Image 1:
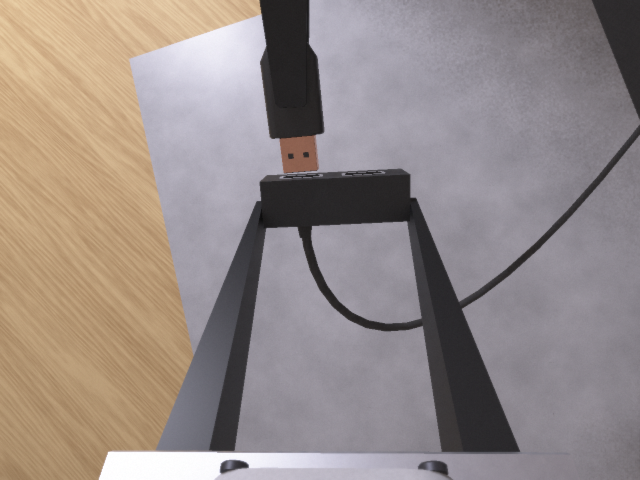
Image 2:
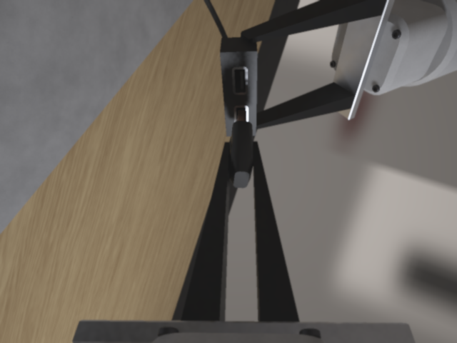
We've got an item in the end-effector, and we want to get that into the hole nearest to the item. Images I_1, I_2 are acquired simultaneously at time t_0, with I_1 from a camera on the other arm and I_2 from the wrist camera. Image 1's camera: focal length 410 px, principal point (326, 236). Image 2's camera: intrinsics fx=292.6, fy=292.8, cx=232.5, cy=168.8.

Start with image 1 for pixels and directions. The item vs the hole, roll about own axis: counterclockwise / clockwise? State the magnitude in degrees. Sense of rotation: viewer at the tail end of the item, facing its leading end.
clockwise, 7°
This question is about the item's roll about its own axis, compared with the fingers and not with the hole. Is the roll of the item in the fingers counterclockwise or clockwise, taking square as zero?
clockwise
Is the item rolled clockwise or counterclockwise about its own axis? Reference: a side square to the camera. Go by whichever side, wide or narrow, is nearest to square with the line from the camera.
clockwise
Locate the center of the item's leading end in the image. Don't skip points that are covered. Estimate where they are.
(301, 171)
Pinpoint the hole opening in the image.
(301, 176)
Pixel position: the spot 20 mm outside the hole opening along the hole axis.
(297, 117)
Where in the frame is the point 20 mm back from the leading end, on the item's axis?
(294, 111)
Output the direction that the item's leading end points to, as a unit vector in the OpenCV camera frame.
[0.10, 0.96, 0.27]
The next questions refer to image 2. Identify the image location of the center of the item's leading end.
(241, 118)
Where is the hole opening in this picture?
(241, 117)
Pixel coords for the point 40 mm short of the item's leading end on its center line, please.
(241, 176)
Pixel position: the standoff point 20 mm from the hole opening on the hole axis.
(241, 141)
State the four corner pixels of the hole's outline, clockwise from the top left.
(235, 107), (245, 107), (246, 126), (236, 126)
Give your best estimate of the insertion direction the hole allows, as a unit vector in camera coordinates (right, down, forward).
[0.02, -0.73, 0.69]
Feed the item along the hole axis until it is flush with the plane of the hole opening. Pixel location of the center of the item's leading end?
(241, 116)
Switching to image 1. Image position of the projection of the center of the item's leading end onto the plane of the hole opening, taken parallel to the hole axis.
(301, 176)
